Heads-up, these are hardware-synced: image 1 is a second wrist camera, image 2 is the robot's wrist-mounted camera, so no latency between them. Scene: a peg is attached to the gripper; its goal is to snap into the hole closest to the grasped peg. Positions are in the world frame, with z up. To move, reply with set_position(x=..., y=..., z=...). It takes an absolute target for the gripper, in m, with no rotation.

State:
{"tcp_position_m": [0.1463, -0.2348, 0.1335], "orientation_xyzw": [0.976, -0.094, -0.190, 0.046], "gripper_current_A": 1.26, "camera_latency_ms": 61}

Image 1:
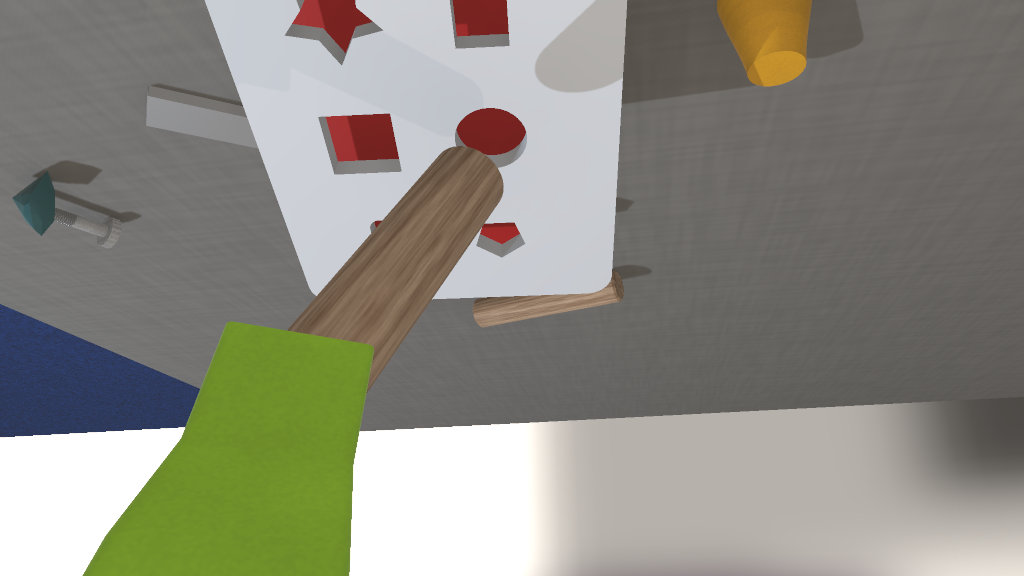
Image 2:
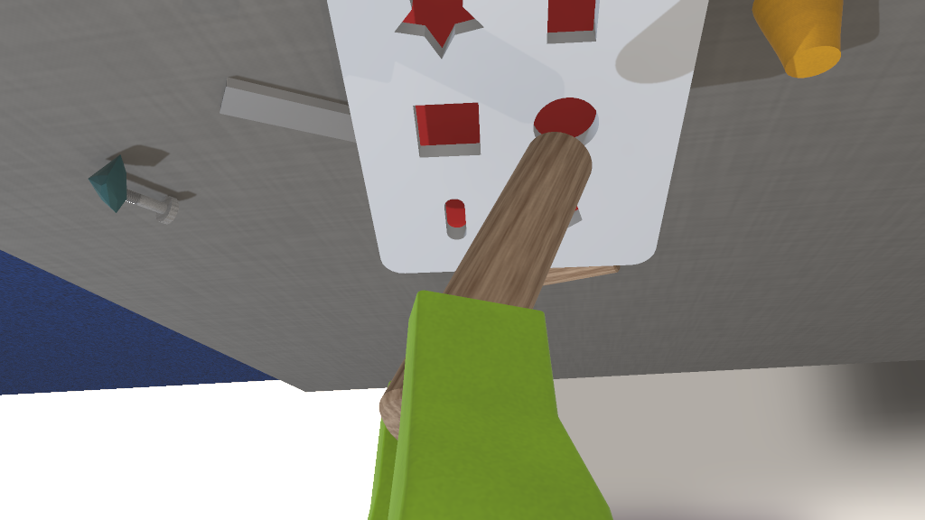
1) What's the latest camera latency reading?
61 ms
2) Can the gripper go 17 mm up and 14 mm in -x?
set_position(x=0.1323, y=-0.2348, z=0.1505)
